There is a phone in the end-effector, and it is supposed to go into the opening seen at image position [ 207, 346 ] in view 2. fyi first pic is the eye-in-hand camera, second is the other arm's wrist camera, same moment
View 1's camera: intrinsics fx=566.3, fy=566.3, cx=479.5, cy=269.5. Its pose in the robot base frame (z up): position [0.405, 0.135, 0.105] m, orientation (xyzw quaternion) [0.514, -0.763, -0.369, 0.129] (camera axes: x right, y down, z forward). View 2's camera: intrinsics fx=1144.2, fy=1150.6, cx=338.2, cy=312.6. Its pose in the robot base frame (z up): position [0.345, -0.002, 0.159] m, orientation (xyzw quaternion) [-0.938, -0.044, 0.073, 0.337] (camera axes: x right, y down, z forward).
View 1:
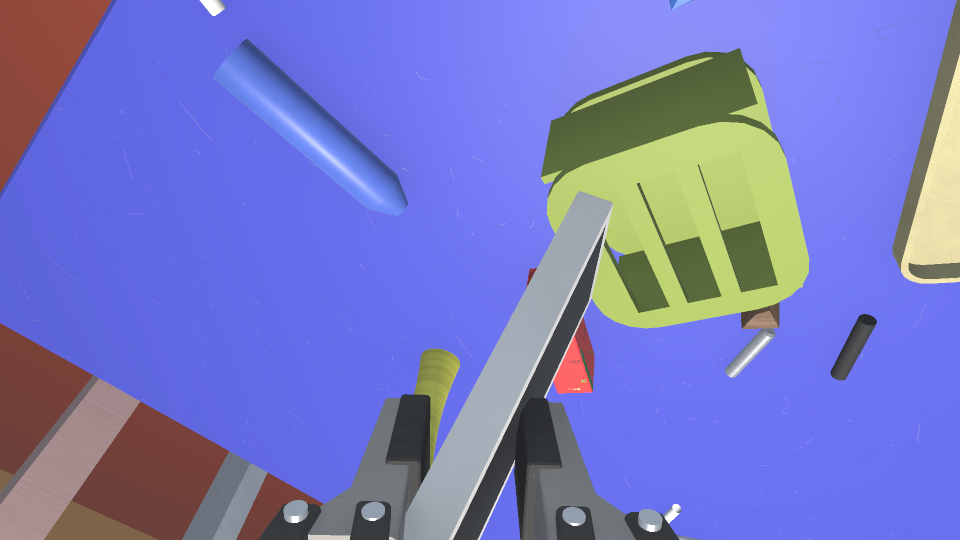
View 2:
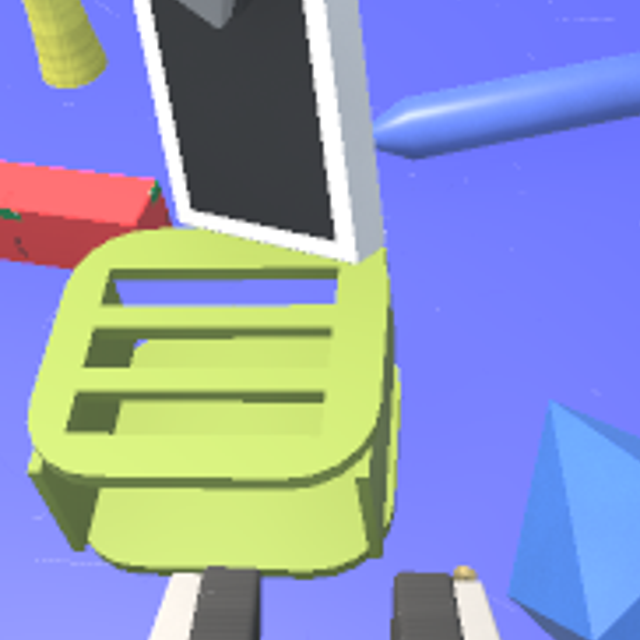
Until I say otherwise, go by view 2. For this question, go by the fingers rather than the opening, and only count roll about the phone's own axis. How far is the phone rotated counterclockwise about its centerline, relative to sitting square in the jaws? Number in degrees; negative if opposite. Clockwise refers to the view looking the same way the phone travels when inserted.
5
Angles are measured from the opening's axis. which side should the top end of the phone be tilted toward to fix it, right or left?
left
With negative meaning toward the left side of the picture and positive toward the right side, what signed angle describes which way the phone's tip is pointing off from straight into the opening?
-4°
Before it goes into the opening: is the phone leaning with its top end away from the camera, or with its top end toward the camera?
away
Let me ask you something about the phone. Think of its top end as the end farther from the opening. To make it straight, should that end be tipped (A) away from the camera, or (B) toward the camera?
B
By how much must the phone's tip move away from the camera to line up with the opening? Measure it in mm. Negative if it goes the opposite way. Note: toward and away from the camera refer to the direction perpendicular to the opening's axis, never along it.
-22
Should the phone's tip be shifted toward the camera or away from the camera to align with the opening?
toward
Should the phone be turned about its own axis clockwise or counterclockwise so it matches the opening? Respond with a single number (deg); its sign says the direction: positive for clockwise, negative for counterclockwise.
-30
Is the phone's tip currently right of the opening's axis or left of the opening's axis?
right
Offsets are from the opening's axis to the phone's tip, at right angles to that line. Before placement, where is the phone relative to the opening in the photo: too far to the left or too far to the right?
It's too far to the right.
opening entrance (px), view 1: (682, 243)
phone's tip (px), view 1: (586, 249)
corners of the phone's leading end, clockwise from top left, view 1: (581, 191), (611, 202), (590, 295), (567, 286)
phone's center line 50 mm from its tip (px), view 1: (523, 376)
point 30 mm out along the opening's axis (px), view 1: (688, 310)
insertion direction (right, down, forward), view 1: [0.18, -0.70, 0.69]
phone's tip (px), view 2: (277, 235)
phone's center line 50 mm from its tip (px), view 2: (244, 30)
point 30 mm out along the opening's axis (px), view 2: (180, 259)
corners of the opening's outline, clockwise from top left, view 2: (93, 327), (332, 326), (328, 367), (82, 367)
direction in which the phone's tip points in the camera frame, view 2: [0.12, 0.87, 0.47]
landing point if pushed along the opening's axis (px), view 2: (282, 257)
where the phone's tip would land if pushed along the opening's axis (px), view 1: (587, 234)
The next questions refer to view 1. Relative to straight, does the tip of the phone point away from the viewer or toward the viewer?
toward
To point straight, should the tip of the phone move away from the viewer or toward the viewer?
away
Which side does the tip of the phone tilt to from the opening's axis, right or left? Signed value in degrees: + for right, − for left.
19
